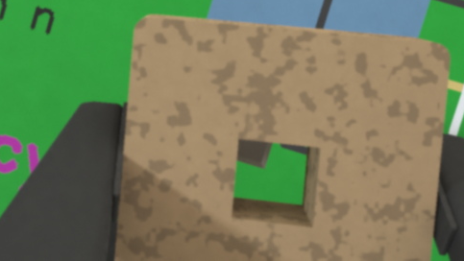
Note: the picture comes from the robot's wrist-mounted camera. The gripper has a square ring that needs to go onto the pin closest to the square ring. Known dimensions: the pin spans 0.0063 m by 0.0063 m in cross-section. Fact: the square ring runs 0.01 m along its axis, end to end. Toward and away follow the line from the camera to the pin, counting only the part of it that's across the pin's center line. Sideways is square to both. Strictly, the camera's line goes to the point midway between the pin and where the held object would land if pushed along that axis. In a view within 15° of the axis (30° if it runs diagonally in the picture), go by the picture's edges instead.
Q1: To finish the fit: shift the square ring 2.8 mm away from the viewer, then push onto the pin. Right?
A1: No. That move goes the wrong way. Swing the square ring's tail end 2° to the right and 3° away from the viewer, pivoting on its leading end. Twist it 12° clockwise, as seen from its tail end. Shift the square ring 2.8 mm toward the viewer. Then guide it straight on.
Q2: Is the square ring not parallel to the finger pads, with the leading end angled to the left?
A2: no
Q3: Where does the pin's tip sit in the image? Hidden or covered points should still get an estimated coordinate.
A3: [251, 145]
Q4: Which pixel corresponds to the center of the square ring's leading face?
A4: [268, 164]
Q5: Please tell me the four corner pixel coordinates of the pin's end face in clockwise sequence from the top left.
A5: [241, 127], [269, 135], [261, 163], [233, 154]
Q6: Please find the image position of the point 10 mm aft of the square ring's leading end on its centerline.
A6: [275, 182]
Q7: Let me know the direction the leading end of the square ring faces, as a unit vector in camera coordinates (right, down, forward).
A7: [0.12, -0.02, 0.99]
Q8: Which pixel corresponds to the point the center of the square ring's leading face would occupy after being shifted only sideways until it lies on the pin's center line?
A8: [254, 150]
